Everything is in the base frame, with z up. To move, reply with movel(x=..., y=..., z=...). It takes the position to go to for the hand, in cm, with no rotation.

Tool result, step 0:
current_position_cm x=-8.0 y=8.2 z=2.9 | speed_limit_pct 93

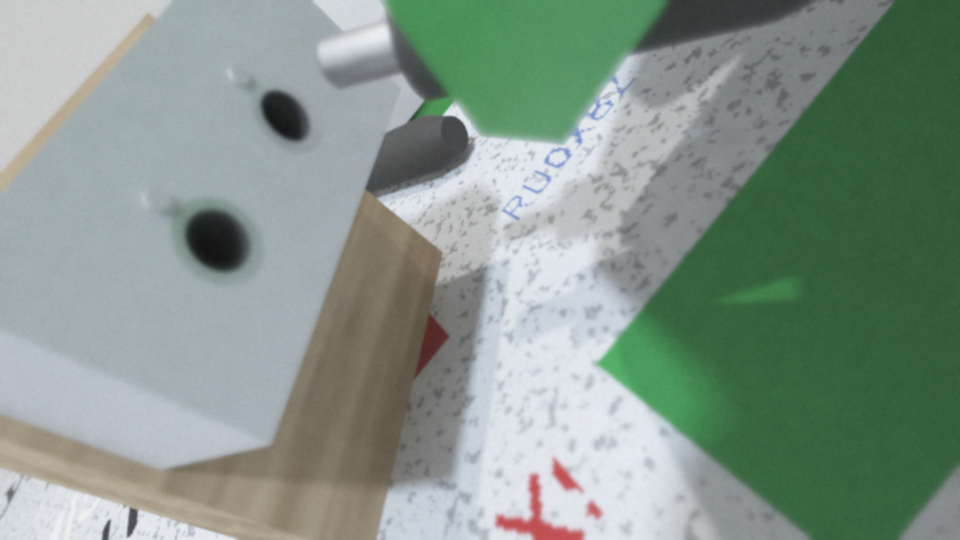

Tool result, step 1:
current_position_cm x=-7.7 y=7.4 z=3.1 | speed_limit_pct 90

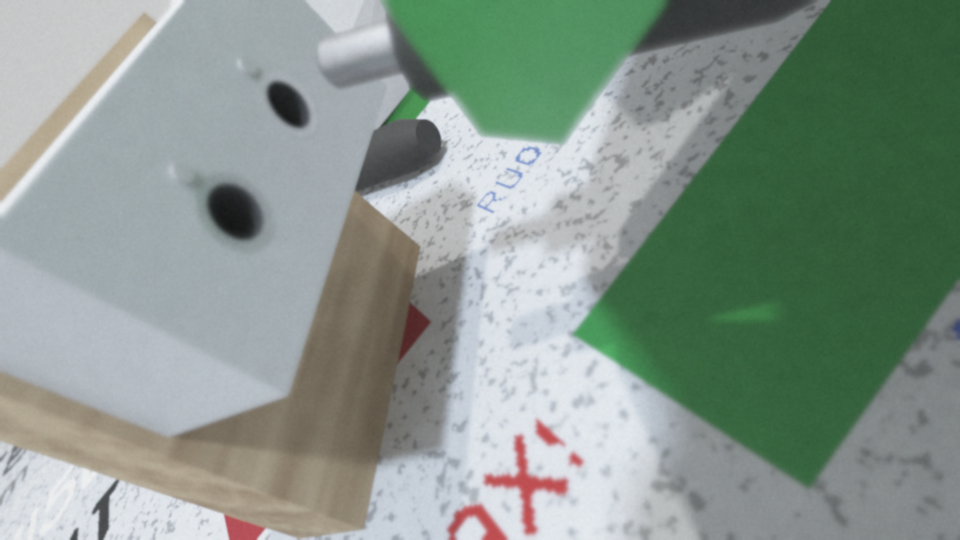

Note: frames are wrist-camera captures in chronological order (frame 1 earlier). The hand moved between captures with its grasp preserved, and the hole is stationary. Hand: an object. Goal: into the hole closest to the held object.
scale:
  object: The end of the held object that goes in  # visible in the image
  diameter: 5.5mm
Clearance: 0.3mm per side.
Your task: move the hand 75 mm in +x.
movel(x=-0.2, y=7.4, z=3.1)
